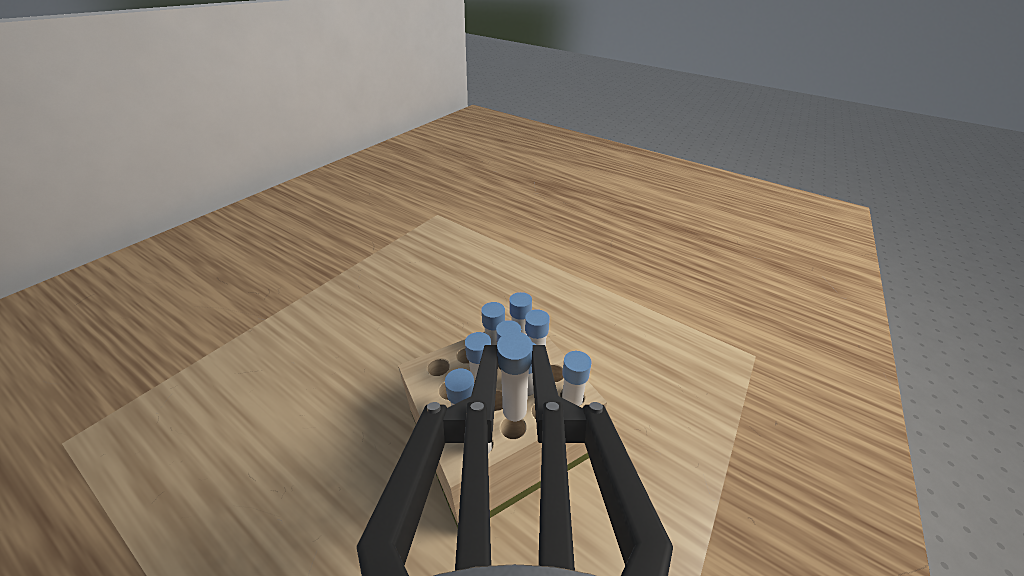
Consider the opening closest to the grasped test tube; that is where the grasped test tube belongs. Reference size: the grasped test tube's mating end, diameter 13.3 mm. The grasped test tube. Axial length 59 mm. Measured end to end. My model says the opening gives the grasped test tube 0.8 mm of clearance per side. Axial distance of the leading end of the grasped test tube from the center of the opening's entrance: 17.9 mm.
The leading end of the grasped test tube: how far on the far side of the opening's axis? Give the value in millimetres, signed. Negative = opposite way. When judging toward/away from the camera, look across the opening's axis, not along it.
-1.5

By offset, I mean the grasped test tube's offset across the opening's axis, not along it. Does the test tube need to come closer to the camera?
No.

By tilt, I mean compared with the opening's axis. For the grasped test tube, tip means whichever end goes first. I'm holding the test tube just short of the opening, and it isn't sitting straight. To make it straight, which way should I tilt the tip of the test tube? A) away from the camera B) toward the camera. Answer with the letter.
B

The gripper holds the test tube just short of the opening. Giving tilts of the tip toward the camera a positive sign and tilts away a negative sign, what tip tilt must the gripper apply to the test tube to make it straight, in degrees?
+6°
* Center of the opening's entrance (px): (513, 426)
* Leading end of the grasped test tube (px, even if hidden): (514, 411)
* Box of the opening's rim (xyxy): [500, 415, 525, 438]
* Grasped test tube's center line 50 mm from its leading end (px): (514, 357)
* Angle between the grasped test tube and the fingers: 65 deg
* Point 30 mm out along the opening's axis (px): (512, 395)
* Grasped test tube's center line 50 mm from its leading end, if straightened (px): (514, 348)
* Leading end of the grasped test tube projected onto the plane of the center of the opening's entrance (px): (514, 429)
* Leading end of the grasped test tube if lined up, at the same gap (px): (512, 408)
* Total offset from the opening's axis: 1.9 mm
